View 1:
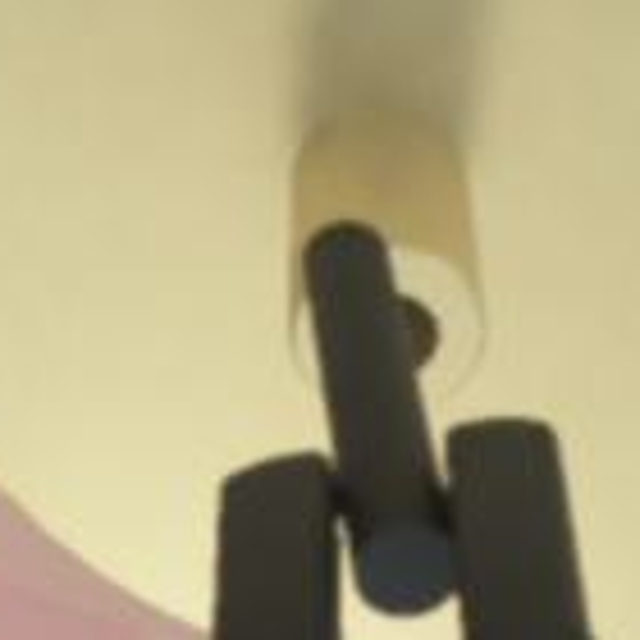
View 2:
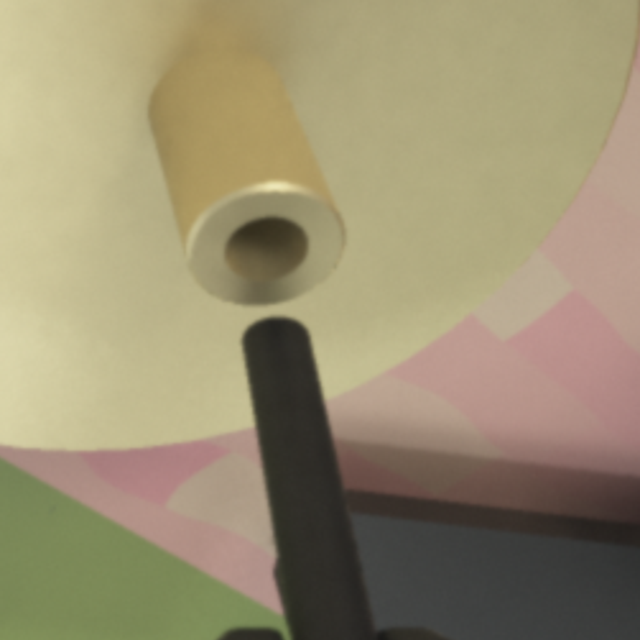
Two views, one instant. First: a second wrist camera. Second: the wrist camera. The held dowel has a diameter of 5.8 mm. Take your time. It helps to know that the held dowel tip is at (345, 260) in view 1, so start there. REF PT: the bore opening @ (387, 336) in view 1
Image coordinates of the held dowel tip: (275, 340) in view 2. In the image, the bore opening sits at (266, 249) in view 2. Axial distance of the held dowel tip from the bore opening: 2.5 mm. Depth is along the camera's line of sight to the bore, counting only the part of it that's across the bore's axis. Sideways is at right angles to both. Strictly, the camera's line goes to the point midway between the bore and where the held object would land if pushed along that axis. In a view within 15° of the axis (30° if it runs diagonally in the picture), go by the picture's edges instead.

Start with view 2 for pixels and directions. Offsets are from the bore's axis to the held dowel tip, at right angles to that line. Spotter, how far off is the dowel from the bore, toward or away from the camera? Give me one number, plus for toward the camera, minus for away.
-7.9 mm

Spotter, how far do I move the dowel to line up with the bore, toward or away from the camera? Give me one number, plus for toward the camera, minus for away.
+7.9 mm

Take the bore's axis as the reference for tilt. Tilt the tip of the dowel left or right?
Left

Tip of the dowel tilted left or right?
Right

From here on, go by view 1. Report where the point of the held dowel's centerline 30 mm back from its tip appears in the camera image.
(395, 516)

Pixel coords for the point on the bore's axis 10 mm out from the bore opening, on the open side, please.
(393, 421)

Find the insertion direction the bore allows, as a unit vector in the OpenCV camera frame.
[0.03, -0.45, 0.89]

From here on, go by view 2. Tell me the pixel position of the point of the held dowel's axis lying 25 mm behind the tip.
(327, 607)

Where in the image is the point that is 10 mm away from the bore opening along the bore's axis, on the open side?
(296, 334)

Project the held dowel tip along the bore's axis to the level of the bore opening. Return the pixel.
(269, 319)

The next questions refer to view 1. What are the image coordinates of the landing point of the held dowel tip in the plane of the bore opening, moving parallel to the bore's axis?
(344, 240)

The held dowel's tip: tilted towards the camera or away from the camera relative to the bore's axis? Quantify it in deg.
Away, 3.1°

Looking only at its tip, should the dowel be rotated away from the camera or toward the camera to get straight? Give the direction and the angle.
Toward the camera, 3.1°

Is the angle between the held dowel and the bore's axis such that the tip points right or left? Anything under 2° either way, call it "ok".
Left
